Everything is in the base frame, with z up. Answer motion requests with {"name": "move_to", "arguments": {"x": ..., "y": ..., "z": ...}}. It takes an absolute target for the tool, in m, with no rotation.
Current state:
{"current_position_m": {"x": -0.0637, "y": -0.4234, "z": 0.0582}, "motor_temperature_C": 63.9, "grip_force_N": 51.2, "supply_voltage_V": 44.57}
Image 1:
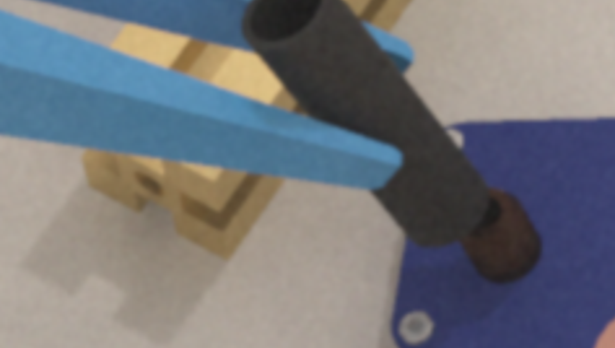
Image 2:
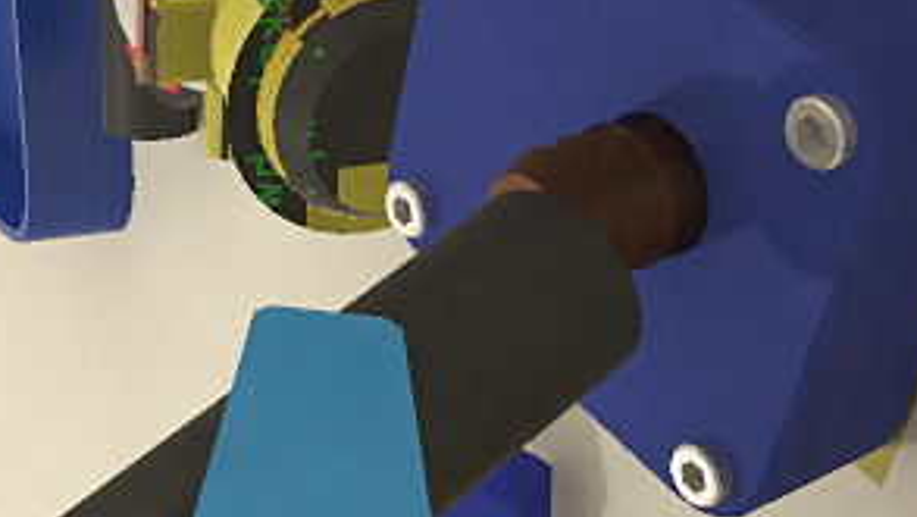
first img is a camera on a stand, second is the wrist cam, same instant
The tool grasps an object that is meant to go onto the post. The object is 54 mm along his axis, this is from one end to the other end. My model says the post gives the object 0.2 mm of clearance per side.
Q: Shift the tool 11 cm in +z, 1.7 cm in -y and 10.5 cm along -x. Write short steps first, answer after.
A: Now at {"x": -0.0637, "y": -0.4234, "z": 0.0582}
Move by {"x": -0.1050, "y": -0.0170, "z": 0.1100}
x: -0.0637 - 0.1050 = -0.1687
y: -0.4234 - 0.0170 = -0.4404
z: 0.0582 + 0.1100 = 0.1682
Answer: {"name": "move_to", "arguments": {"x": -0.1687, "y": -0.4404, "z": 0.1682}}
